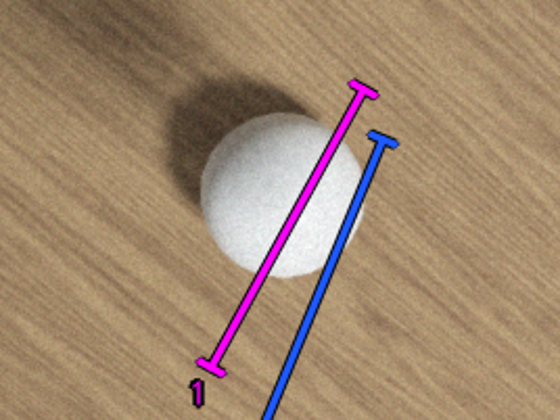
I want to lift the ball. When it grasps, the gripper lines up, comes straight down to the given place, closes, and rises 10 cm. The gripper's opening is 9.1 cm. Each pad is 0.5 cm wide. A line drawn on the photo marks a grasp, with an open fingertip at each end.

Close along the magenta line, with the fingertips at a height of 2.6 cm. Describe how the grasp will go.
It's held firmly, and lifts cleanly.
